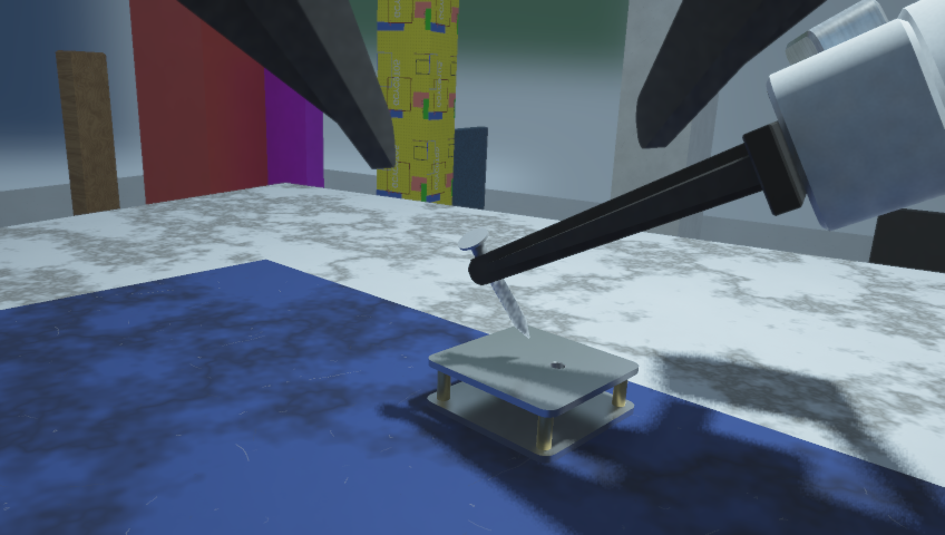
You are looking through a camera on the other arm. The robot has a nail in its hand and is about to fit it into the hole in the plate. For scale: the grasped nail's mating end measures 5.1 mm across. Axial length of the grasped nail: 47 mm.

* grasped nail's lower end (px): (528, 337)
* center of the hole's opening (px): (557, 365)
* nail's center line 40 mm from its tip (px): (481, 254)
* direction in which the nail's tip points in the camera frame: [0.44, 0.76, 0.48]
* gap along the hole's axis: 8.3 mm
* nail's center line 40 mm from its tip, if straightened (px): (536, 231)
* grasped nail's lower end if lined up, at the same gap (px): (559, 343)
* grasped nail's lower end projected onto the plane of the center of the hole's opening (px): (527, 358)
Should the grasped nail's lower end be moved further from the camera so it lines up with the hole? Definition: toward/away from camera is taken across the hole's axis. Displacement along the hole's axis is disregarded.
no
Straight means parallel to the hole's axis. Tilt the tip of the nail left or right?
Left
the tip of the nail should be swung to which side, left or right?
left
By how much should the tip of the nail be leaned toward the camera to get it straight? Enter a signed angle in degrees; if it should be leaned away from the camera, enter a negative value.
20.6°
